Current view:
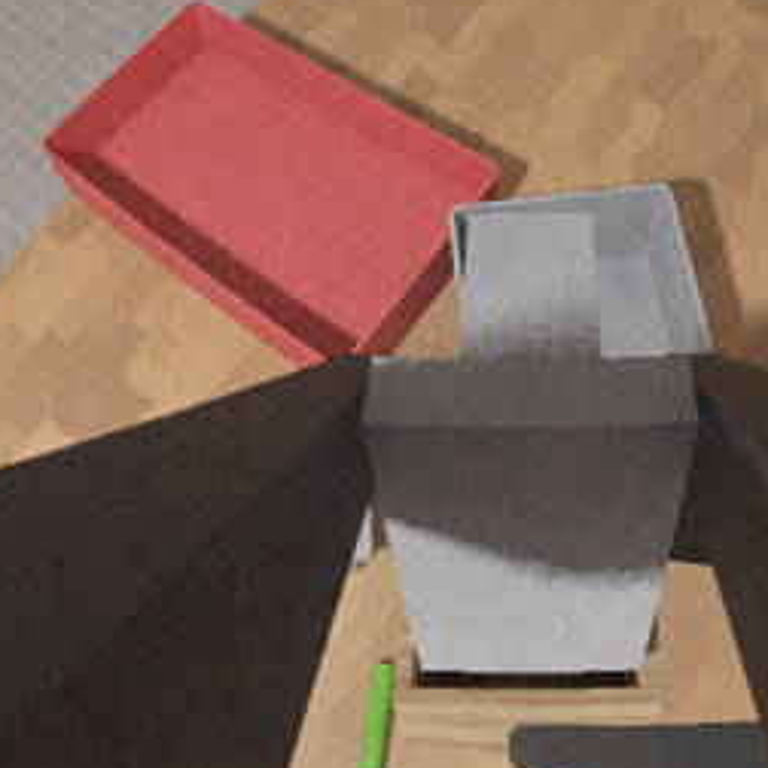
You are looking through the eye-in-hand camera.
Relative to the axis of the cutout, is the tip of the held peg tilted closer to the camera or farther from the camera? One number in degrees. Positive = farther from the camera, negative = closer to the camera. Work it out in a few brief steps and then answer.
If it were straight, the held peg would be seen about 28° from end-on
It's seen about 28° from end-on
Its tail end leans 28 - 28 = 0°
Answer: 0
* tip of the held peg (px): [530, 580]
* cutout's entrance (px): [527, 591]
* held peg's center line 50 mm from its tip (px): [530, 432]
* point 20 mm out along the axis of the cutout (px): [527, 543]
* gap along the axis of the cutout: 4.0 mm
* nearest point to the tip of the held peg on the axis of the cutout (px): [527, 582]
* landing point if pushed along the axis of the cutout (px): [531, 589]
